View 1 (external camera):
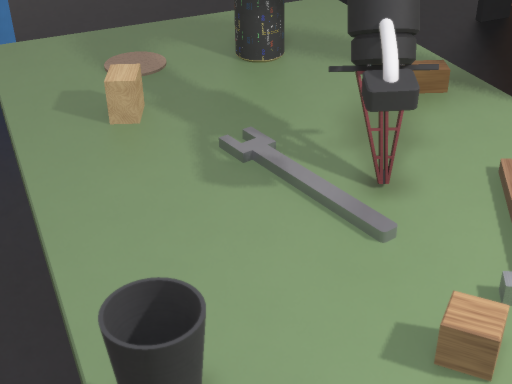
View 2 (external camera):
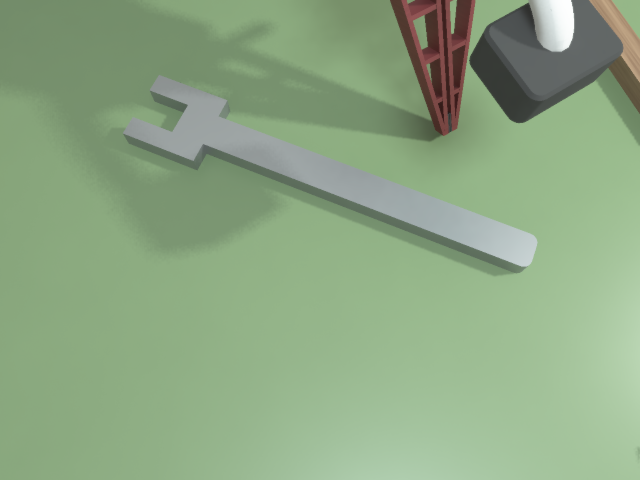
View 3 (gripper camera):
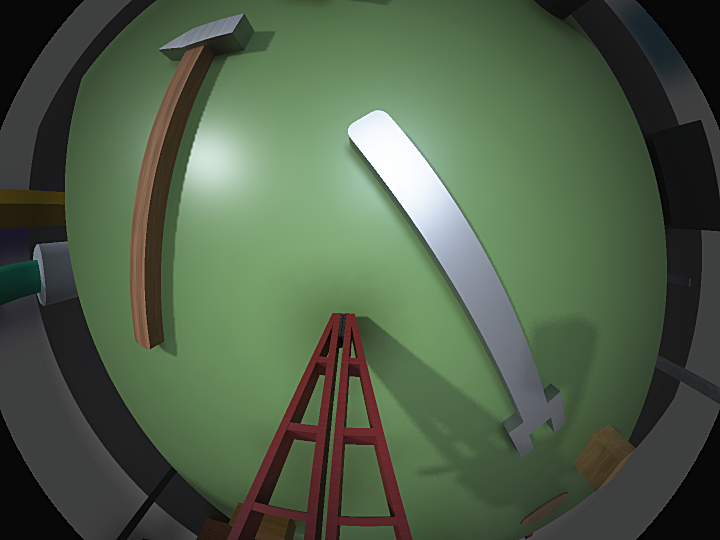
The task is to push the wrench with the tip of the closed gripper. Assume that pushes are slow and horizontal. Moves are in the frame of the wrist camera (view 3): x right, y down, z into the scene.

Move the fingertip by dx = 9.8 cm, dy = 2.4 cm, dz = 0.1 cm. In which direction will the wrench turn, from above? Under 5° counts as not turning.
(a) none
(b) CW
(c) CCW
a
